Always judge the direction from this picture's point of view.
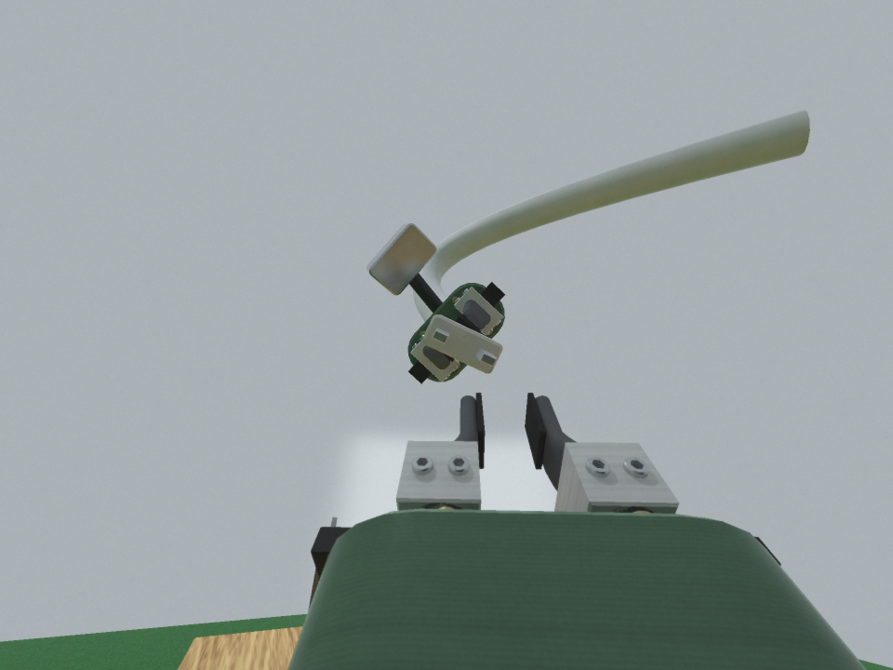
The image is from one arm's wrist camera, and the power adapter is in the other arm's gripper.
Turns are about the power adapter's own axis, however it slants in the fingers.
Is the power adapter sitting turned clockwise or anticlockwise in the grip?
anticlockwise
